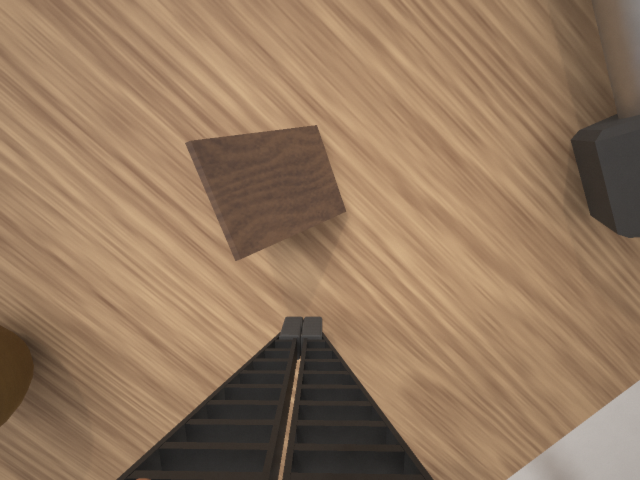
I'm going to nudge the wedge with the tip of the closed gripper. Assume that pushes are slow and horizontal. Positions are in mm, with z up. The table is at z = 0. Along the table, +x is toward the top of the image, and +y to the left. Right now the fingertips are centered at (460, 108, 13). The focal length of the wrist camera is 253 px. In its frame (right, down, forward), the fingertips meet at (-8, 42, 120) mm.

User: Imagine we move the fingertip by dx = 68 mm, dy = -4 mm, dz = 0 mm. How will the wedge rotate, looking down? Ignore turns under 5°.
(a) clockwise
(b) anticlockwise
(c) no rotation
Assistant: b

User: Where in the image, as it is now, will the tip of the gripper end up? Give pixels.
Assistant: (310, 180)

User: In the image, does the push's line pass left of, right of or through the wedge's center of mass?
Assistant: Right of it

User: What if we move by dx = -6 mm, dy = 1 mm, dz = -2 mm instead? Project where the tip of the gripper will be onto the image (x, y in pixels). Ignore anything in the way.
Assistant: (302, 336)

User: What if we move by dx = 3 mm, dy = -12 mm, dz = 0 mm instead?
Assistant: (328, 322)

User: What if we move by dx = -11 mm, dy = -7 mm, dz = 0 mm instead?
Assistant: (318, 348)

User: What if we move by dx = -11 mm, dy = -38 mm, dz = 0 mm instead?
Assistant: (383, 348)

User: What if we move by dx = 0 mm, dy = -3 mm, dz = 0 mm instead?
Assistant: (309, 327)

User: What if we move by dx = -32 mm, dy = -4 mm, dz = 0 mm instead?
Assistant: (312, 387)
